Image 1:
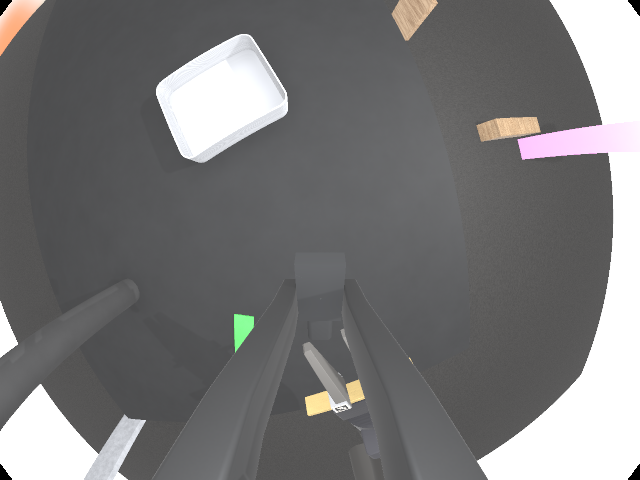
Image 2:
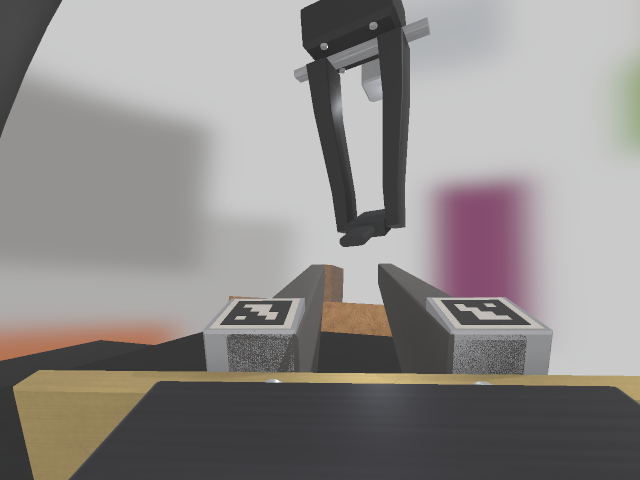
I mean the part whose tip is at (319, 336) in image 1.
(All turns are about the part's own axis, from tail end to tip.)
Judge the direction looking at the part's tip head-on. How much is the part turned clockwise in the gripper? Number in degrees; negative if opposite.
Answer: -0.1
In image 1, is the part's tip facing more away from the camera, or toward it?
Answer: away
